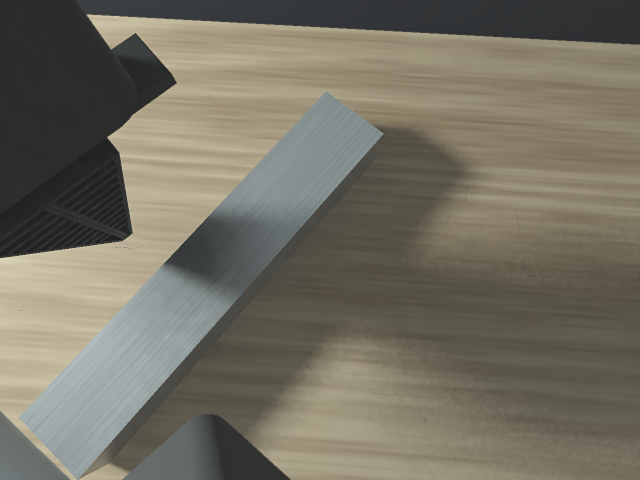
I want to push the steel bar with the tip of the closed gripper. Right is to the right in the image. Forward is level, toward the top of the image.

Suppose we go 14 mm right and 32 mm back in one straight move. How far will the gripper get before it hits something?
About 26 mm
